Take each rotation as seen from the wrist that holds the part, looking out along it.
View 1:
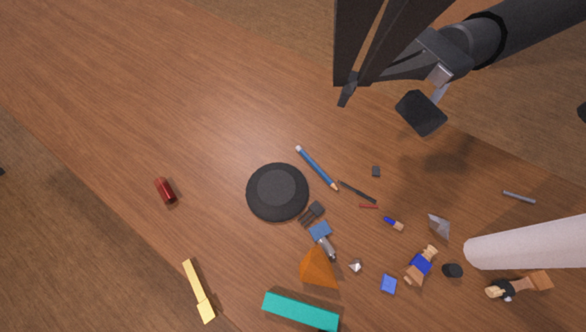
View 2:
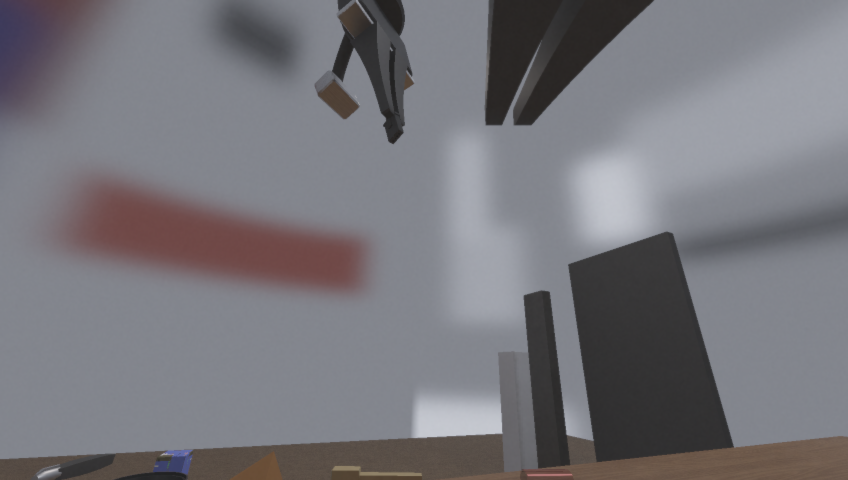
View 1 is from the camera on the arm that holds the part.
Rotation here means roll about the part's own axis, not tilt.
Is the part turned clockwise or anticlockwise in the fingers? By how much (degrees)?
18.4 degrees clockwise
